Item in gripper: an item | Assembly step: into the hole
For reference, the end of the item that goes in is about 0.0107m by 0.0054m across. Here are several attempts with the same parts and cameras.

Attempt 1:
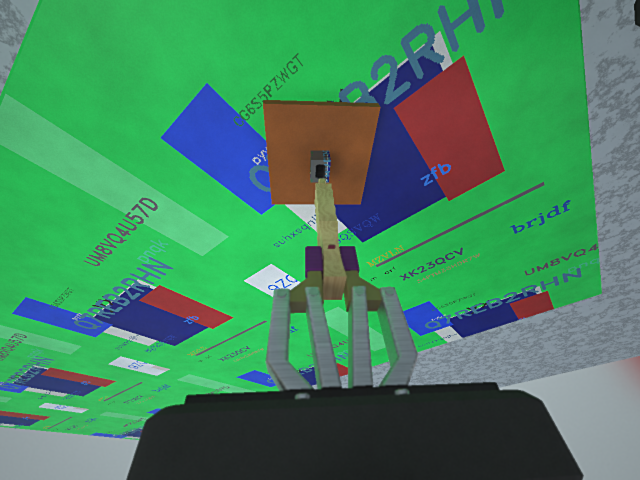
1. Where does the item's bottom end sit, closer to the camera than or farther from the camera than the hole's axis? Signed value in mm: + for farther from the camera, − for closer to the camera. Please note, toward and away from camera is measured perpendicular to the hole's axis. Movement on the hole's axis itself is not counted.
0.0
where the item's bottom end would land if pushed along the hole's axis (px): (320, 171)
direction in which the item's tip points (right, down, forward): [-0.05, -0.72, 0.69]
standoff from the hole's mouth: 17.5 mm

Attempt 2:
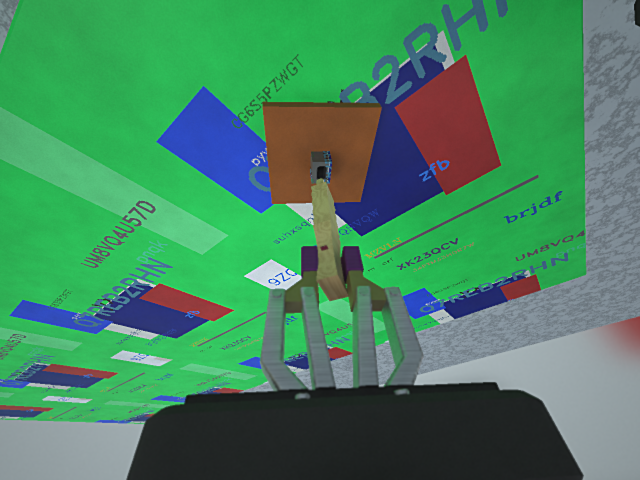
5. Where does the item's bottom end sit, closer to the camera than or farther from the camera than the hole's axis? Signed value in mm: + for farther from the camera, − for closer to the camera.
-1.8
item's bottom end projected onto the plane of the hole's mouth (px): (319, 171)
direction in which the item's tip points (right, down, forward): [-0.05, -0.72, 0.69]
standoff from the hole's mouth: 15.8 mm

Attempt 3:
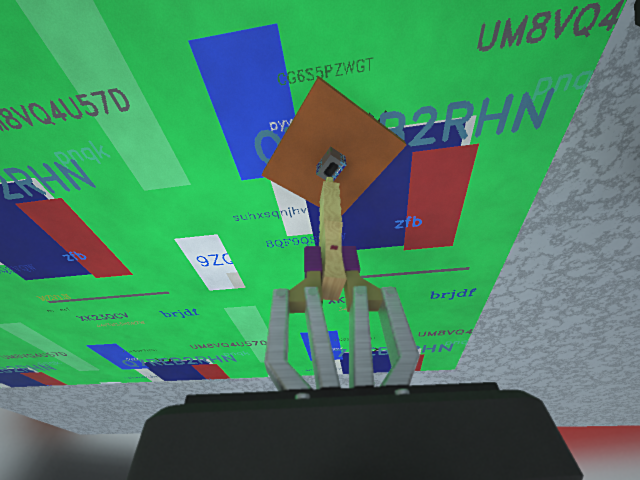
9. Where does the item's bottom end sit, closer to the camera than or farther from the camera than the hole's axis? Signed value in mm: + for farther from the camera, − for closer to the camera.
0.4
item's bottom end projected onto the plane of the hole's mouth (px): (328, 170)
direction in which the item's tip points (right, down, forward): [0.02, -0.73, 0.68]
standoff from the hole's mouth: 18.5 mm

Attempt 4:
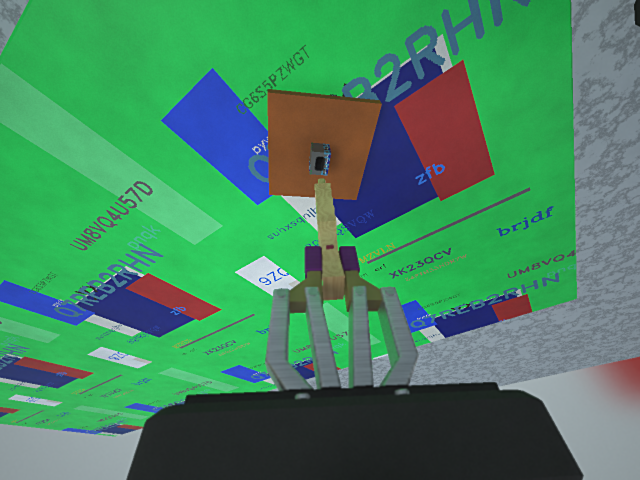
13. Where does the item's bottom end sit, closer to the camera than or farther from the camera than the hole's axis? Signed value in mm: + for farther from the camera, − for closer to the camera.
2.2
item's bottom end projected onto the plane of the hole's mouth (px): (319, 166)
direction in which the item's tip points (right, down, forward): [-0.05, -0.72, 0.69]
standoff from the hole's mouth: 25.4 mm

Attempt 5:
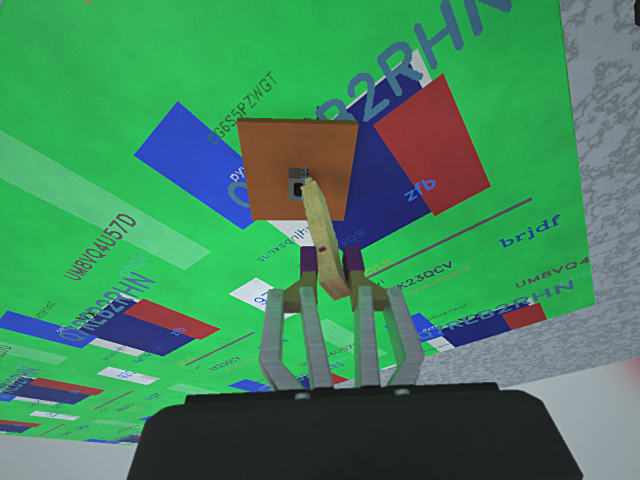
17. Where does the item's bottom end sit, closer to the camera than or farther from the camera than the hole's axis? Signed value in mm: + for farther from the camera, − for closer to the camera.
-8.2
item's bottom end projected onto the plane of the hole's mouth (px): (310, 180)
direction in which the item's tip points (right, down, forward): [-0.16, -0.73, 0.67]
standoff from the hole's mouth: 3.1 mm

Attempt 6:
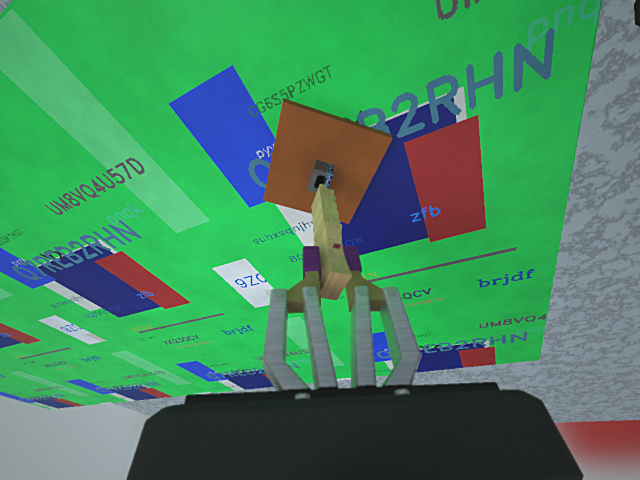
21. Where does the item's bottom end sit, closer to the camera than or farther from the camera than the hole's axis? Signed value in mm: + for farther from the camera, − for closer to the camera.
-1.3
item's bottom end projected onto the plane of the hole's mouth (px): (321, 181)
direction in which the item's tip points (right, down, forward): [-0.06, -0.66, 0.74]
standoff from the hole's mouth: 12.4 mm

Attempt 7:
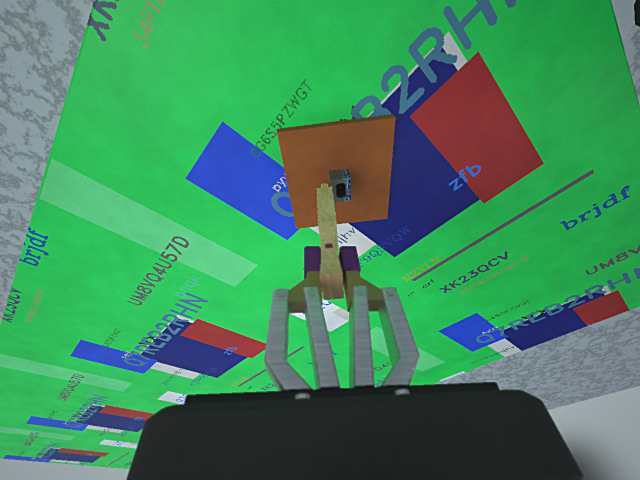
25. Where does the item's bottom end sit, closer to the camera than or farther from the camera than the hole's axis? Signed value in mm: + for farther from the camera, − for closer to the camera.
-5.2
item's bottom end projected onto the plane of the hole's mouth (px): (324, 187)
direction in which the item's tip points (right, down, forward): [-0.02, -0.67, 0.74]
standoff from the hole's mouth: 2.3 mm

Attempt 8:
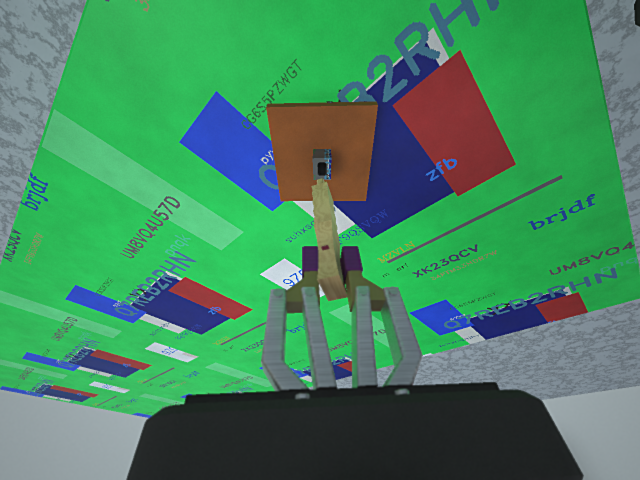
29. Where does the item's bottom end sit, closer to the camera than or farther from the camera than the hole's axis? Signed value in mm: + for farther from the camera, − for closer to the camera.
-4.7
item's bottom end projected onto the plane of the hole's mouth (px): (322, 164)
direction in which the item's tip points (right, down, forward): [-0.05, -0.72, 0.69]
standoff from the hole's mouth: 28.8 mm
